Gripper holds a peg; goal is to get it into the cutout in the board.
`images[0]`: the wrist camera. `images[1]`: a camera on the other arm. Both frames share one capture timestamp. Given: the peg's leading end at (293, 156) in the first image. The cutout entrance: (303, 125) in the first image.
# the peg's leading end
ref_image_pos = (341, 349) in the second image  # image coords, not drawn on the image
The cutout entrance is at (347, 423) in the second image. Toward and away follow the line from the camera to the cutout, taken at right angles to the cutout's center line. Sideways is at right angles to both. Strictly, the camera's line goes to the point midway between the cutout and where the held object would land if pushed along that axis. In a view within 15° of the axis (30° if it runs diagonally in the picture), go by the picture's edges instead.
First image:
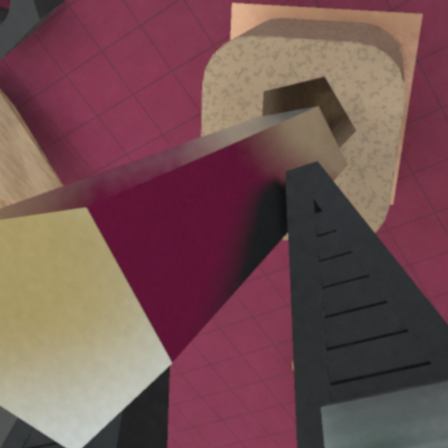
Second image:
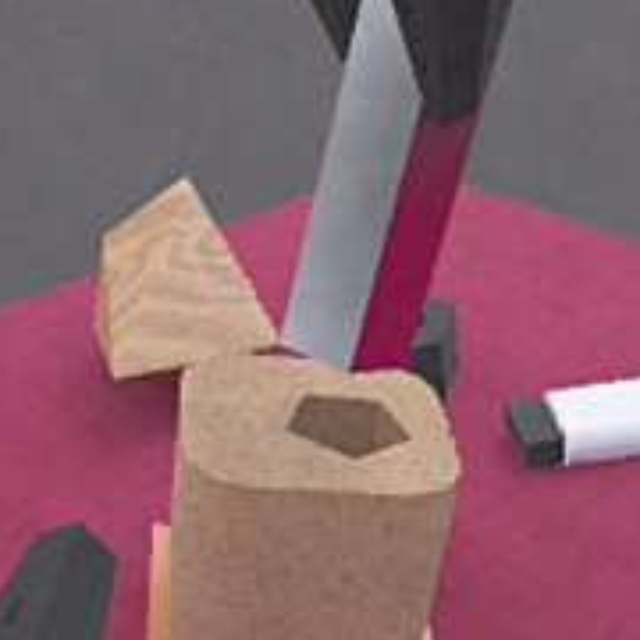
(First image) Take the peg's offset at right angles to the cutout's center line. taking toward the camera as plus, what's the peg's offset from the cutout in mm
-2.6 mm

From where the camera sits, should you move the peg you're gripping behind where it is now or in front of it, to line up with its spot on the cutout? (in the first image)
In front

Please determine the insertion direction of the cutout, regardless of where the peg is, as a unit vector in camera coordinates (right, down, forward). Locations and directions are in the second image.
[-0.17, 0.83, 0.53]

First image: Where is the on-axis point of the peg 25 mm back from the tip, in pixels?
(259, 179)

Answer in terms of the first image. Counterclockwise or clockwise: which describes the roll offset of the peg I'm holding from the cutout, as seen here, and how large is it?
Clockwise, 2°.

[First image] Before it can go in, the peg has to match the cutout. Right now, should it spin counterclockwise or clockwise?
counterclockwise

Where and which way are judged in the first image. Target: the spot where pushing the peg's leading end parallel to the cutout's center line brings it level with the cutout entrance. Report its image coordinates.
(302, 138)

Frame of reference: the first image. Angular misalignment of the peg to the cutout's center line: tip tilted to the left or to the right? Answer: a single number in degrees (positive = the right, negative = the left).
8

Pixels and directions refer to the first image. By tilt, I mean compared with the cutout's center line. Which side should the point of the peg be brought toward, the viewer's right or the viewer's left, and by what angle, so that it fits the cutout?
The viewer's left, 8°

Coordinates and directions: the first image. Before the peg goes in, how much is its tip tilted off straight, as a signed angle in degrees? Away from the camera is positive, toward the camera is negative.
+4°

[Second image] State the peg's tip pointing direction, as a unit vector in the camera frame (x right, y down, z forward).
[-0.27, 0.87, 0.42]

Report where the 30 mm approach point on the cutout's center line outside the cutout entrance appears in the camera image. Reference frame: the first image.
(282, 167)

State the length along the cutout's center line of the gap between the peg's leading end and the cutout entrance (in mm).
13.5 mm

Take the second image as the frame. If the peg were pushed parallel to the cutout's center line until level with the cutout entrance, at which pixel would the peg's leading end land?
(330, 422)

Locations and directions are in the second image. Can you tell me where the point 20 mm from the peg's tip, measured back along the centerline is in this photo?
(373, 228)

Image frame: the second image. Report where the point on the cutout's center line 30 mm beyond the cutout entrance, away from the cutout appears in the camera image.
(374, 253)

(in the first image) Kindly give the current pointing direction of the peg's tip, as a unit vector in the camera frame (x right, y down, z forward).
[0.32, -0.27, 0.91]

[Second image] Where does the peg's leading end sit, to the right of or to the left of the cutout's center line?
left

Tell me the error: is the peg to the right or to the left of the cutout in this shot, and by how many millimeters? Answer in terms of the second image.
To the left, 2.8 millimeters

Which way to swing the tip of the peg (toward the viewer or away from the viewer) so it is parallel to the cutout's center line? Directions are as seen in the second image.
away

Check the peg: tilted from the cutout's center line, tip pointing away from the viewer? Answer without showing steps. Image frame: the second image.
no
